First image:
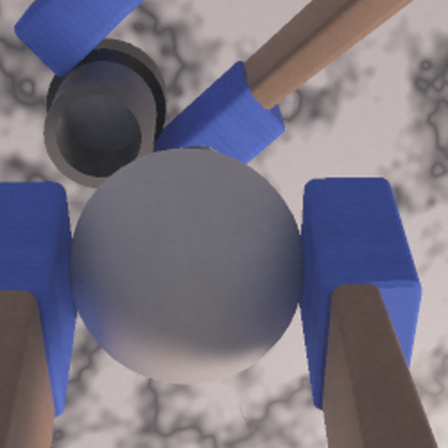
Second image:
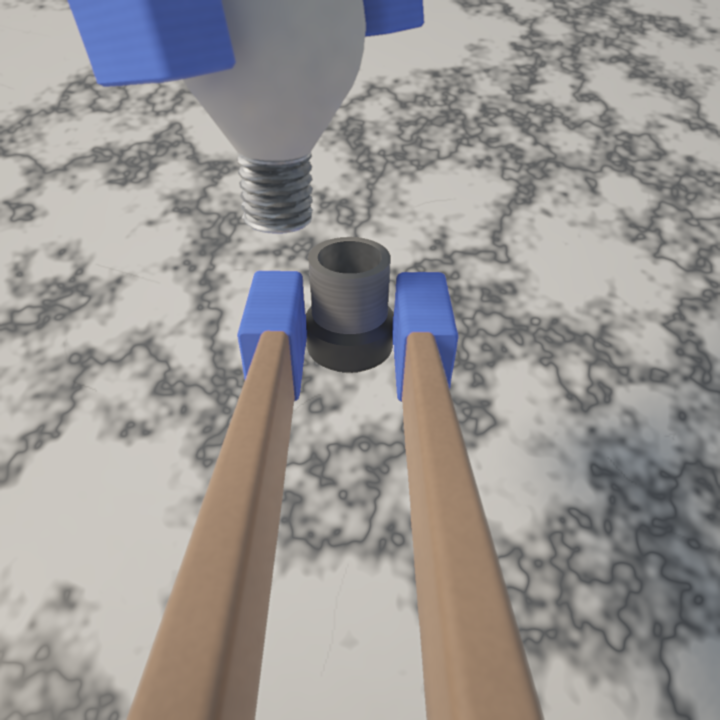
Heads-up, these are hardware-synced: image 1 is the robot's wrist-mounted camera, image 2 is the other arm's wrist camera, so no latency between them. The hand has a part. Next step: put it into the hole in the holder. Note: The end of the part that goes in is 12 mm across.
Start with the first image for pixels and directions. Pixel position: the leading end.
[196, 184]
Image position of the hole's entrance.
[98, 137]
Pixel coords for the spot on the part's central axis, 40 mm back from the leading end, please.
[182, 317]
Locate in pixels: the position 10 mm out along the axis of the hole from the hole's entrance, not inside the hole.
[92, 159]
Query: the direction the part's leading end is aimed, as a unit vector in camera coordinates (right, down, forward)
[-0.02, -0.47, 0.88]
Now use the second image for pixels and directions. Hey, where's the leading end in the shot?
[278, 219]
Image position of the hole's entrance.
[349, 256]
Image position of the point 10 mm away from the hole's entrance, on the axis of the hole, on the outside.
[349, 208]
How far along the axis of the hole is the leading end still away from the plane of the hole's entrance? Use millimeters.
12 mm
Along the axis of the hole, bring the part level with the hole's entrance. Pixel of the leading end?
[284, 280]
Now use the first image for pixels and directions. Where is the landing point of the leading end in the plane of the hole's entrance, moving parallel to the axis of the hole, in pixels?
[196, 156]
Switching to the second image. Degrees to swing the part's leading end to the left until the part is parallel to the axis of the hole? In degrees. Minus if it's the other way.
-2
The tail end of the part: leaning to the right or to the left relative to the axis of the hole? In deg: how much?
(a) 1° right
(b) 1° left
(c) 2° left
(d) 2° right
d
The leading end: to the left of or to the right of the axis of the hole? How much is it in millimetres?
left, 13 mm
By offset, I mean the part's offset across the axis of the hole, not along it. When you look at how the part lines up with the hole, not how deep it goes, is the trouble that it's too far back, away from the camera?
No
